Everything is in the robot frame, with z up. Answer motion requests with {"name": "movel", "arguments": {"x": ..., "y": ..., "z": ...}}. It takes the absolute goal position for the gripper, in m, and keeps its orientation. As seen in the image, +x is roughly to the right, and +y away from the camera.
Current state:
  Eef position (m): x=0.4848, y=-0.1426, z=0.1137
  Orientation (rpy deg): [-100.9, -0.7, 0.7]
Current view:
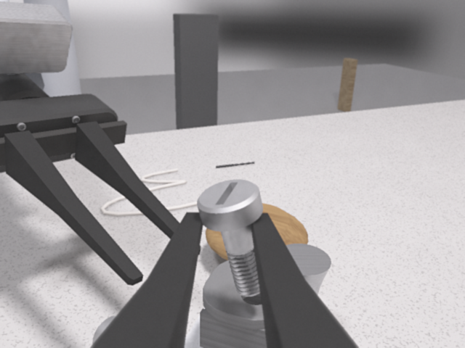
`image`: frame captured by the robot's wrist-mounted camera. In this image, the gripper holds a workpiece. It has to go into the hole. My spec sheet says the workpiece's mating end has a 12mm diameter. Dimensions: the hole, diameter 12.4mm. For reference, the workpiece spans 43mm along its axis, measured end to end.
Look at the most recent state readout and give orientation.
[-100.9, -0.7, 0.7]

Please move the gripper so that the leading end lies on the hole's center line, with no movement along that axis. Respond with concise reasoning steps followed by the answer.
Now at x=0.4848, y=-0.1426, z=0.1137
Move by x=0.0028, y=0.0105, z=0.0000
x: 0.4848 + 0.0028 = 0.4876
y: -0.1426 + 0.0105 = -0.1321
z: 0.1137 + 0.0000 = 0.1137
So: {"name": "movel", "arguments": {"x": 0.4876, "y": -0.1321, "z": 0.1137}}

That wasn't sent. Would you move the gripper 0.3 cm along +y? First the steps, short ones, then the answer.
Now at x=0.4848, y=-0.1426, z=0.1137
Move by x=0.0000, y=0.0030, z=0.0000
x: 0.4848 + 0.0000 = 0.4848
y: -0.1426 + 0.0030 = -0.1396
z: 0.1137 + 0.0000 = 0.1137
So: {"name": "movel", "arguments": {"x": 0.4848, "y": -0.1396, "z": 0.1137}}
